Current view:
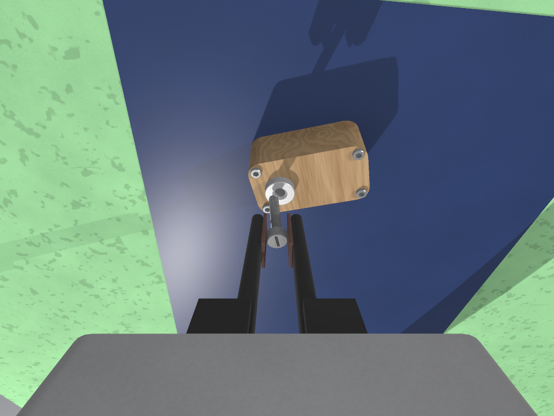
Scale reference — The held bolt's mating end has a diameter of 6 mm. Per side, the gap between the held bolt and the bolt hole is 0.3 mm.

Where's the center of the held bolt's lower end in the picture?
(273, 198)
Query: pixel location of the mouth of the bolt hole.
(279, 194)
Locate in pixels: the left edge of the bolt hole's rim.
(274, 194)
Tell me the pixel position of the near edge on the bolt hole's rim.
(279, 189)
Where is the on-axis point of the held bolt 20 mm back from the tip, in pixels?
(275, 221)
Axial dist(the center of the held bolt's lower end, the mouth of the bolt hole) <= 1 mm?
no
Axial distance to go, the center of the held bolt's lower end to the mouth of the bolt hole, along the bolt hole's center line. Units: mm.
4 mm
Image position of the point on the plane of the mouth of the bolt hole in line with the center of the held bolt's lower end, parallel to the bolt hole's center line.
(273, 194)
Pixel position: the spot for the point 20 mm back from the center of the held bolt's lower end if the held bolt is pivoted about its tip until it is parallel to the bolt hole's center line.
(273, 221)
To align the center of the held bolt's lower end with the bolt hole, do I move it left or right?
right
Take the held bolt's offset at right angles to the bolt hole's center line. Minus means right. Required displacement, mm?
-4 mm
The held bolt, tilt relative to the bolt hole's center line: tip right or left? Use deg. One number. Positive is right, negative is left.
-4
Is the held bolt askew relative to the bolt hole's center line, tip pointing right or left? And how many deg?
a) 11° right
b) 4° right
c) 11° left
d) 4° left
d
